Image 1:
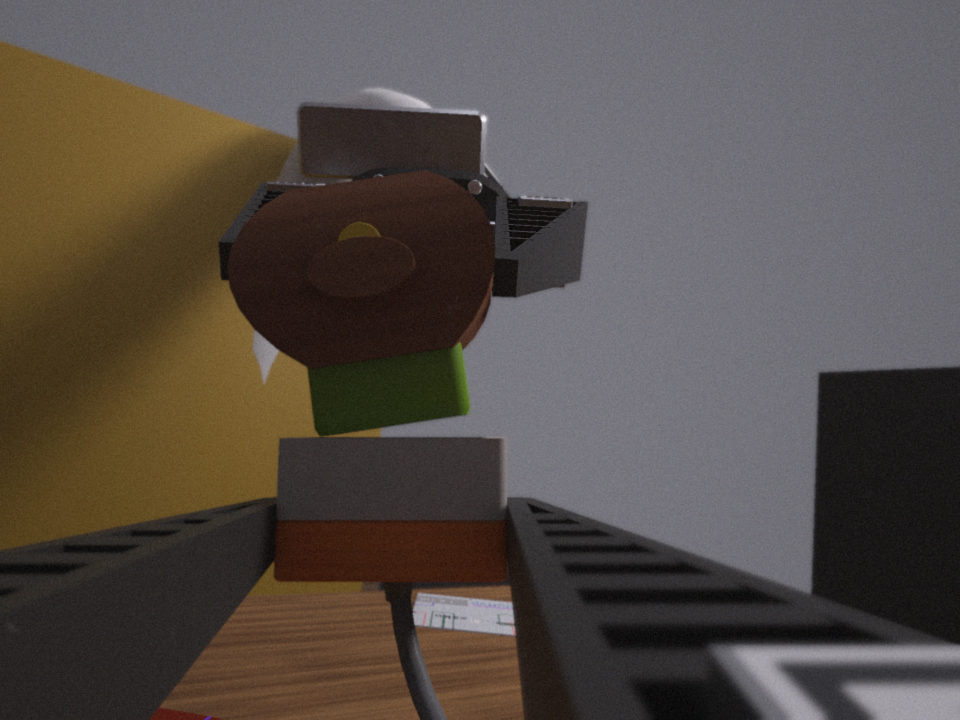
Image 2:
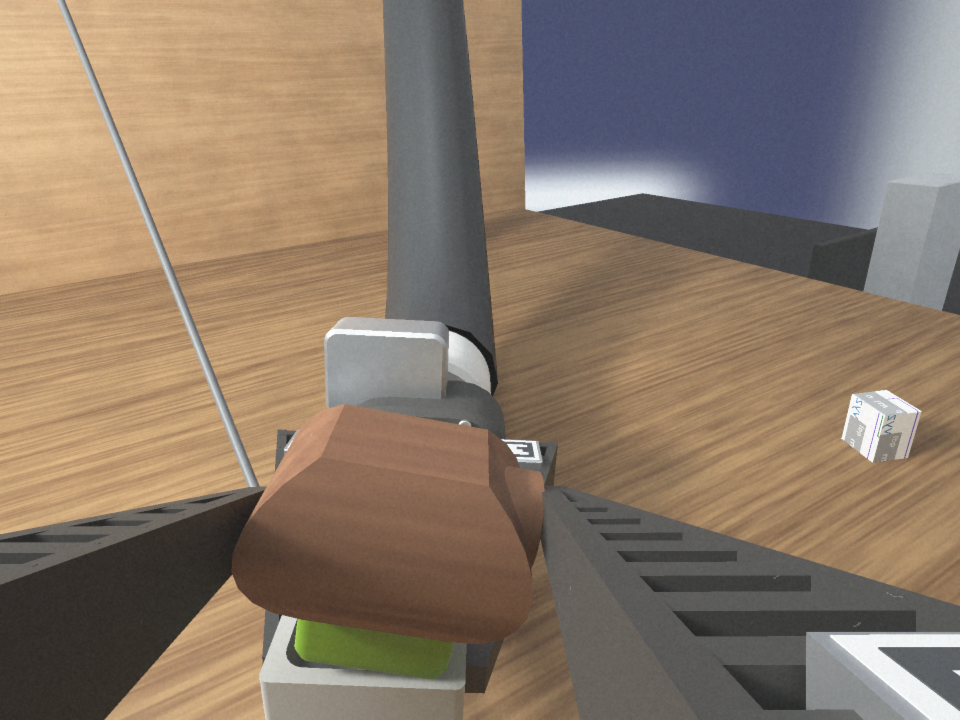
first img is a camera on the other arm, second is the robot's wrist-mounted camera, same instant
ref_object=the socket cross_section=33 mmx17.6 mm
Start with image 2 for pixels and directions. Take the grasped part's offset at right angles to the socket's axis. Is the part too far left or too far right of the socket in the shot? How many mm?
Right, 0.6 mm

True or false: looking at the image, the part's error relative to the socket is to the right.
True

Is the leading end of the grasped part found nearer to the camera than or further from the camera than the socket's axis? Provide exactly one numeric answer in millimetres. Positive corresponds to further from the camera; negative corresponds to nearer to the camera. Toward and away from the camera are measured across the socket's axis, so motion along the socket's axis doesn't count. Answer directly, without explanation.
-4.0

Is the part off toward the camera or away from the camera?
toward the camera

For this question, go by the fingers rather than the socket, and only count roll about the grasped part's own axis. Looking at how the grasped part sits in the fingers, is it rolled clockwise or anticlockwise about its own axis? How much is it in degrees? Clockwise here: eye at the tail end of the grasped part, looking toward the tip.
0.2 degrees anticlockwise

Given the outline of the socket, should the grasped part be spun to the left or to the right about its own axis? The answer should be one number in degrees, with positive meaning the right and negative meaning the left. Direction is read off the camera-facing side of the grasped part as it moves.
0.0

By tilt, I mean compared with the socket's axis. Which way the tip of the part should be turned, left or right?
It should be turned to the right.

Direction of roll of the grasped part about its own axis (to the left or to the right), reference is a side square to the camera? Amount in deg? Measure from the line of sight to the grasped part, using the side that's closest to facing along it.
0.6 degrees left
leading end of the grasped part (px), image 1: [396, 425]
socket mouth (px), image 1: [401, 437]
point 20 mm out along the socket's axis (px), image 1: [402, 334]
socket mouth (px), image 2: [371, 633]
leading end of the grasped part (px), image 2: [375, 640]
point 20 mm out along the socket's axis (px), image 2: [369, 559]
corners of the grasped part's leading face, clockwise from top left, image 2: [313, 602], [446, 623], [442, 681], [294, 659]
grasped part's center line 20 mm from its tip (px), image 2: [389, 564]
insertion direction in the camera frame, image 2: [-0.05, 0.91, 0.41]
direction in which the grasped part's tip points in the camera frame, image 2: [-0.20, 0.90, 0.39]
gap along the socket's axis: 2.4 mm
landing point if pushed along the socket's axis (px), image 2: [375, 648]
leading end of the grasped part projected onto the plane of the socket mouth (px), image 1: [396, 437]
